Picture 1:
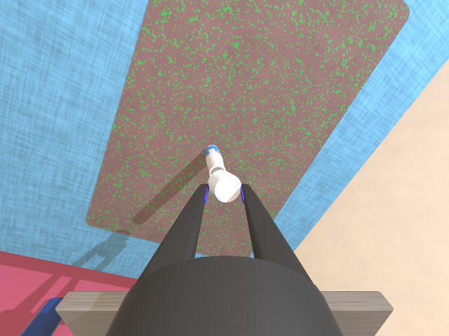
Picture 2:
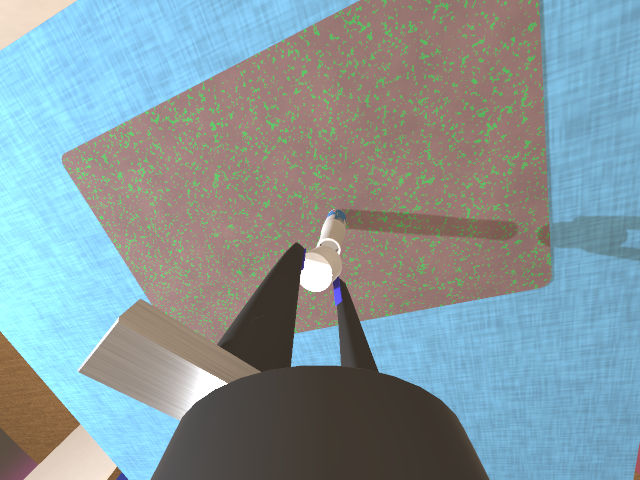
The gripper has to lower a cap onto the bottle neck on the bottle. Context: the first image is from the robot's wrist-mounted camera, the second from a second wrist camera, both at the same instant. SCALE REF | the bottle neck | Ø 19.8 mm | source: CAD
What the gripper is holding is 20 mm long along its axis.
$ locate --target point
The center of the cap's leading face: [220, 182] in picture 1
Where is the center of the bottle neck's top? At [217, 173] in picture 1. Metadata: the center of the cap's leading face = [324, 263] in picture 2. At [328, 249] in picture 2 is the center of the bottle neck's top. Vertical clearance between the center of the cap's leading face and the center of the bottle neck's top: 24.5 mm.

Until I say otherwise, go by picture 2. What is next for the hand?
Tilt the cap's back end 16.7° right and 3.3° away from the camera, pivoting on its leading end. Shift the cap 0.5 mm toward the camera. Then push it straight on.
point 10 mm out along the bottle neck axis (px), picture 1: [218, 177]
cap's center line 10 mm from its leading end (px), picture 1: [224, 185]
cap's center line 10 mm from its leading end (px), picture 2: [319, 267]
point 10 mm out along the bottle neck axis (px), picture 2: [327, 254]
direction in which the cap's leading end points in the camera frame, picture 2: [0.39, -0.19, 0.90]
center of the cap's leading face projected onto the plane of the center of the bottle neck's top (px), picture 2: [328, 250]
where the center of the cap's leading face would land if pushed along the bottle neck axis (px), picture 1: [217, 173]

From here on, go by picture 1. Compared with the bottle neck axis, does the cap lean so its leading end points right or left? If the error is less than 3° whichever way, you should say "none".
left

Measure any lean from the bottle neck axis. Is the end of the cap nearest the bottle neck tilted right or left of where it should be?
left
